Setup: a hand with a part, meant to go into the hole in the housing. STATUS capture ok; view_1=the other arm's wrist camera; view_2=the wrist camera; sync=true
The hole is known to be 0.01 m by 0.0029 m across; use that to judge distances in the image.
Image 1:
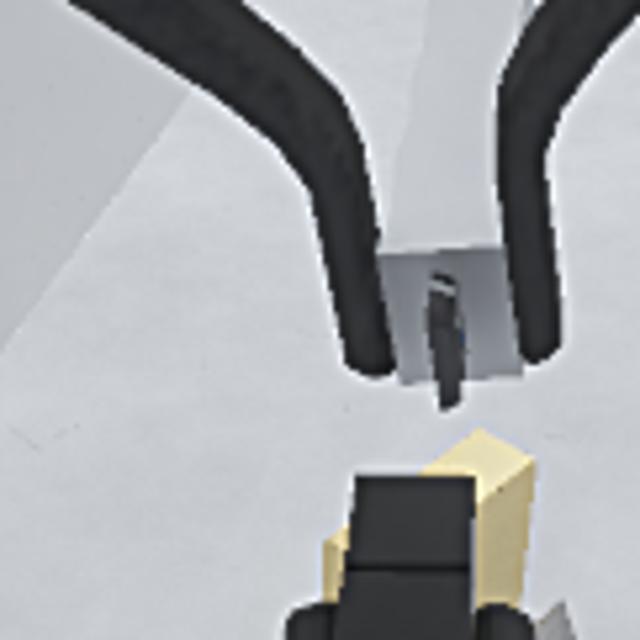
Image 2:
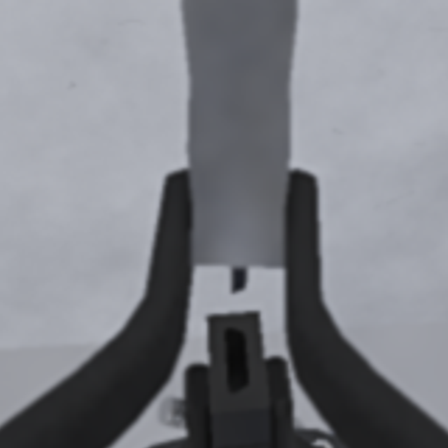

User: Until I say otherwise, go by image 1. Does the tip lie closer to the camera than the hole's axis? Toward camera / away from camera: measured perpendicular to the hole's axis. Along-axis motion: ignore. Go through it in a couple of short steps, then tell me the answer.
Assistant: Image 1: tip at [444, 369], hole at [418, 559]
Image 2: tip at [240, 265], hole at [236, 358]
Let g be the gap along the axis, d the offset away from image 1's camera, and s the offset to the right in image 1
s ≈ 0.8 mm
In image 1 it looks 14.5 mm out along the axis: 0.68 g - 0.73 d = 14.5
In image 2 it looks 10.3 mm out along the axis: 0.56 g + 0.82 d + 0.09 s = 10.3
Solving: g = 20.0 mm, d = -1.2 mm
=> Yes

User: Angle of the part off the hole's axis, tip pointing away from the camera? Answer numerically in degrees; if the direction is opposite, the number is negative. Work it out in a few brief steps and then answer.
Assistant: Tip at [444, 369]
50 mm back along its center line: [478, 88]
If it were straight, that would be at [463, 82]
The difference has a component of 4.3 px farther from the camera
At about 8.89 px/mm, that's 4.3 / 8.89 = 0.5 mm
Its rear end leans asin(0.5 / 50) = 1° that way, so its tip points closer to the camera
=> -1

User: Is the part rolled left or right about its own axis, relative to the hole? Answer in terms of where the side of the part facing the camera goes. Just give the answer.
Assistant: Left

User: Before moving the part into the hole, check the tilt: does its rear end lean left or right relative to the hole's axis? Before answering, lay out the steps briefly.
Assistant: Tip at [444, 369]
50 mm back along its center line: [478, 88]
If it were straight, that would be at [463, 82]
The difference has a component of 14.9 px right
At about 9.75 px/mm, that's 14.9 / 9.75 = 1.5 mm
Its rear end leans asin(1.5 / 50) = 2° that way, so its tip points left
=> Right
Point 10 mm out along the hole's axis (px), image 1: [426, 463]
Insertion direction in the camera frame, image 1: [-0.01, 0.57, -0.82]
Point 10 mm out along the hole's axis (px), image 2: [234, 311]
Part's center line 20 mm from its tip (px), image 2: [241, 139]
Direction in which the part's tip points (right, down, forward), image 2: [-0.02, 0.84, 0.54]
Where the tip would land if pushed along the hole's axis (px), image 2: [244, 365]
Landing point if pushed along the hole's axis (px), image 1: [432, 547]

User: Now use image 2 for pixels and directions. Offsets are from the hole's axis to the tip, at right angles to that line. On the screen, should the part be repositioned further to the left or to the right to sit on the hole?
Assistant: It should be repositioned further to the left.

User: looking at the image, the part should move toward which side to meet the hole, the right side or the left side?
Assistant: the left side
